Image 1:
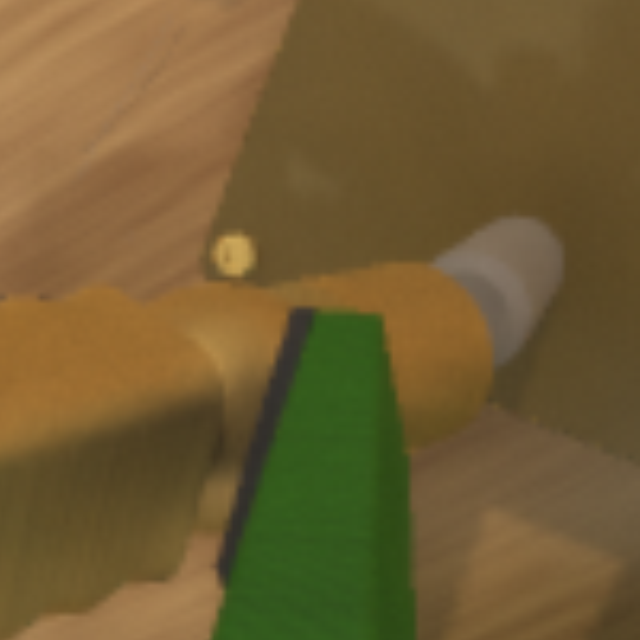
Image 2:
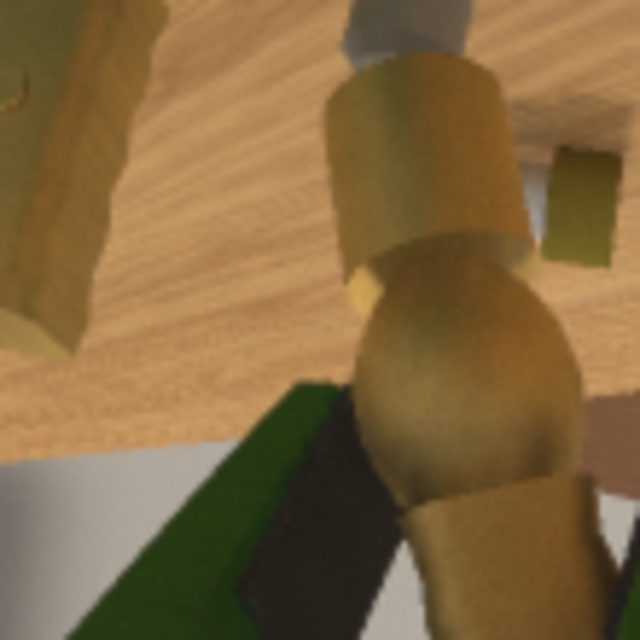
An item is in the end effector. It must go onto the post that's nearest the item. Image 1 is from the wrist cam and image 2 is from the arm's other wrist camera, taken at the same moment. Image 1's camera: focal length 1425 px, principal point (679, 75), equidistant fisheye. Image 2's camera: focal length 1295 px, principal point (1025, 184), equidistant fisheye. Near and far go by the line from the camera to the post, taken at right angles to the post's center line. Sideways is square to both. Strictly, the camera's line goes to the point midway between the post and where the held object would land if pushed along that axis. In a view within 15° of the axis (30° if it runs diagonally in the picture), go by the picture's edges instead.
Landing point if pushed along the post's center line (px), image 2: (422, 60)
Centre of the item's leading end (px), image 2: (412, 107)
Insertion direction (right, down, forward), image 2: [0.00, -0.92, 0.40]
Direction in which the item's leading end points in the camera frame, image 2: [-0.36, -0.85, 0.37]
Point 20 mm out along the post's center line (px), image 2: (359, 254)
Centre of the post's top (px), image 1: (465, 316)
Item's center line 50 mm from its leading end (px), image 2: (519, 594)
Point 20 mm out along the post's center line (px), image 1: (433, 348)
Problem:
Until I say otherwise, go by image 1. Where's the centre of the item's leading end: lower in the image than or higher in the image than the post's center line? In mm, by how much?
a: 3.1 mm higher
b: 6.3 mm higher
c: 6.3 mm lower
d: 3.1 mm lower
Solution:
d
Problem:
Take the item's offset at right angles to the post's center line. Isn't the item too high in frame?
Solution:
No
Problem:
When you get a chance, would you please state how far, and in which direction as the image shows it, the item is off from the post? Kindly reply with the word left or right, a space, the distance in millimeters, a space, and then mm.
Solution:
left 4.6 mm
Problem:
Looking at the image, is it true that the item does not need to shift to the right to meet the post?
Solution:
No
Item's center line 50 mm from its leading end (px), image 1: (65, 451)
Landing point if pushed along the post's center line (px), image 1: (423, 343)
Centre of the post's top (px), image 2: (396, 75)
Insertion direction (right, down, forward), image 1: [0.00, 0.02, 1.00]
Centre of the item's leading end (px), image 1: (414, 352)
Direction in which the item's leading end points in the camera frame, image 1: [0.36, 0.01, 0.93]
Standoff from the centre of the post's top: 5.4 mm
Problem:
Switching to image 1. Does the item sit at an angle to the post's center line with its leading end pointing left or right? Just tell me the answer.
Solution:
Right
